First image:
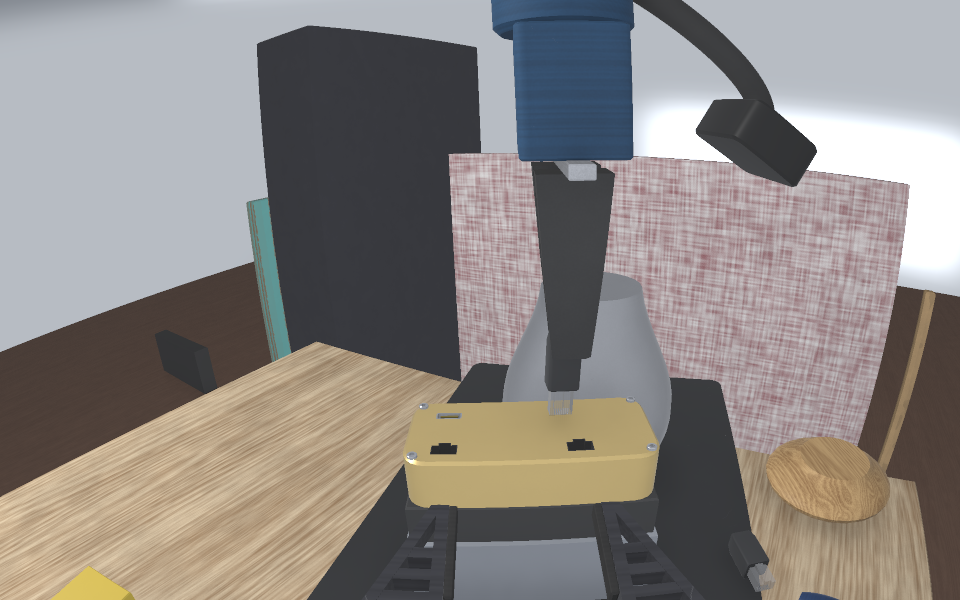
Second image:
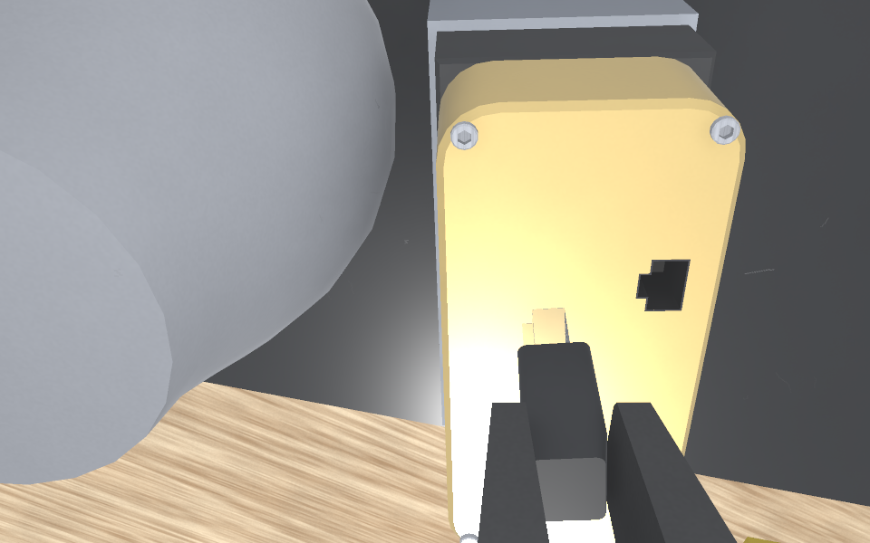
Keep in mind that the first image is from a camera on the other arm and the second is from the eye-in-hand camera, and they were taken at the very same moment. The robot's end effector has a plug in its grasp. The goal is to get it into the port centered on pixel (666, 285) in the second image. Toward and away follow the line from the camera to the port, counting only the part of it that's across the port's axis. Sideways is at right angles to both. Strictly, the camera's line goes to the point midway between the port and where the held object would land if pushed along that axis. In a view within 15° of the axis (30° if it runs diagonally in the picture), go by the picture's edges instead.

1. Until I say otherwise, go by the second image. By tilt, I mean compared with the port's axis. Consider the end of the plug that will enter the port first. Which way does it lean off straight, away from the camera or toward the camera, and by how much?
Away from the camera, 3°
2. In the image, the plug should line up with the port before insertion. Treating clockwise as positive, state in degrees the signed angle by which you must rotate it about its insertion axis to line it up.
+5°
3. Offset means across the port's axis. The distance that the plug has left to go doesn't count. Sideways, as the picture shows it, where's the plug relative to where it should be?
Too far left
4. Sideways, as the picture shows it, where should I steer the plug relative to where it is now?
Further right
